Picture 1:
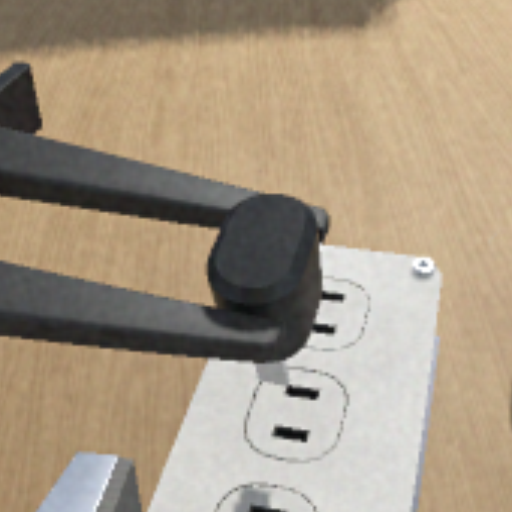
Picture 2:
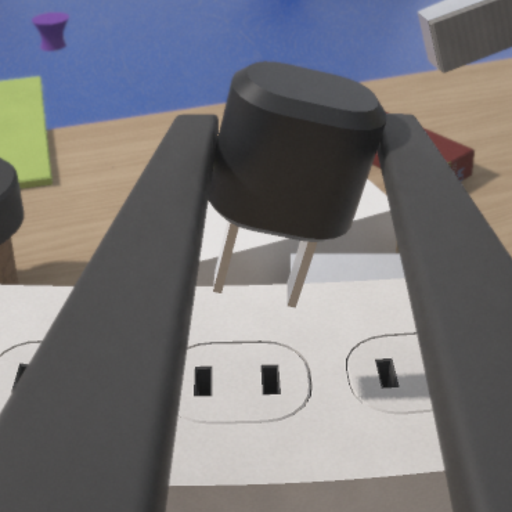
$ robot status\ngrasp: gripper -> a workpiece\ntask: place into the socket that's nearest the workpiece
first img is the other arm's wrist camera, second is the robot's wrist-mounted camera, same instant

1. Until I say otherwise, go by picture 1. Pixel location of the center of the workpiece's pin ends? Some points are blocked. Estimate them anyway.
(282, 355)

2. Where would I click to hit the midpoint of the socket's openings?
(296, 412)

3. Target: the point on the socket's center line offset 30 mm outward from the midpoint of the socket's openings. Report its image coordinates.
(292, 321)

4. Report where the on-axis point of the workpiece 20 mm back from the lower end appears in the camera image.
(272, 302)

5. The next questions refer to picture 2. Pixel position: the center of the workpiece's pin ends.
(254, 290)

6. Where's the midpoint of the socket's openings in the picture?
(237, 380)

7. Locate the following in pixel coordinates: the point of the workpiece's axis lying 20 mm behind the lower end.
(282, 193)

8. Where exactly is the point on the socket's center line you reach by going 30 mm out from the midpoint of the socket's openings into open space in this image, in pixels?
(231, 253)

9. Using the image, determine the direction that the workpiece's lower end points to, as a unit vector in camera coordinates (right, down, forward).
[-0.24, 0.91, 0.35]

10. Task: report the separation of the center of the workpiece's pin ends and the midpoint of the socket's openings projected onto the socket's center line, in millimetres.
23.2 mm

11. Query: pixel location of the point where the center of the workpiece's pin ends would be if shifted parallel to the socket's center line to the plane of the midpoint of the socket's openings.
(256, 385)

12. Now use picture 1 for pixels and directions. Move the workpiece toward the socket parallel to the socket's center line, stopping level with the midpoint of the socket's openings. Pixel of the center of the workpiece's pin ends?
(286, 423)

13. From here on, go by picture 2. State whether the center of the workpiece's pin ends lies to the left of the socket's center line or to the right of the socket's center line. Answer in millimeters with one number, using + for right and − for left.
3.7

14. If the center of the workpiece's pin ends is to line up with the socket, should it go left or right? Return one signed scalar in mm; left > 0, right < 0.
3.7

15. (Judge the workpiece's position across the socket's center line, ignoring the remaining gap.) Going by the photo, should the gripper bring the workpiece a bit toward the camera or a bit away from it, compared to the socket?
A bit away from the camera, 1.5 mm.

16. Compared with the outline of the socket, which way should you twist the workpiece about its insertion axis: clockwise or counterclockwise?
Twist it counterclockwise.

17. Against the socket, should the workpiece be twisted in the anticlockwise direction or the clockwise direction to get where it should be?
anticlockwise

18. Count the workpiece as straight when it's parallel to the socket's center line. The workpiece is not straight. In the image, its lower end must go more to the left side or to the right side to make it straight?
right

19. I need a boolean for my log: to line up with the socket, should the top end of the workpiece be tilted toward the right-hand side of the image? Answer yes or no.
no

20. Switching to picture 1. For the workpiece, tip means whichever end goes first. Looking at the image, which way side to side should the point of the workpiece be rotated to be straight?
Left

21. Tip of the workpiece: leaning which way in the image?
Right
